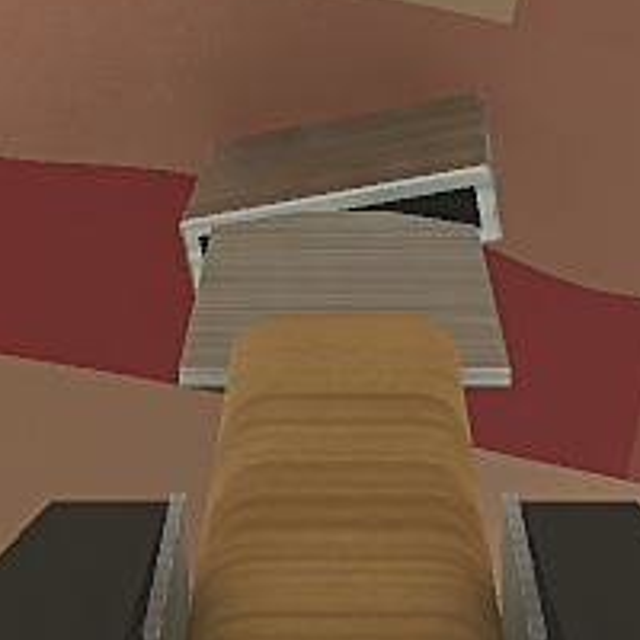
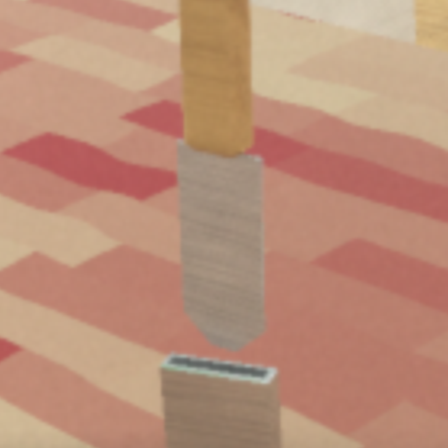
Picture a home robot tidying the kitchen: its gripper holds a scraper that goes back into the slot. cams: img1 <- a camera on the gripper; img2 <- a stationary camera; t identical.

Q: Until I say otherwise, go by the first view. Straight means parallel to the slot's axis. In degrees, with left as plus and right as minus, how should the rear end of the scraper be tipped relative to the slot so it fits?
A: +1.8°
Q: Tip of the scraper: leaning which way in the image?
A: Left
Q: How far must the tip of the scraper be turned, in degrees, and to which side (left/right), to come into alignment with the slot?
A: 1.8 degrees, right
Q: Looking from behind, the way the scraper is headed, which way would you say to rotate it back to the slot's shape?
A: Counterclockwise.
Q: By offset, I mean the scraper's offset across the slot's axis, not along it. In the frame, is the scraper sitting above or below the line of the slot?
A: Above
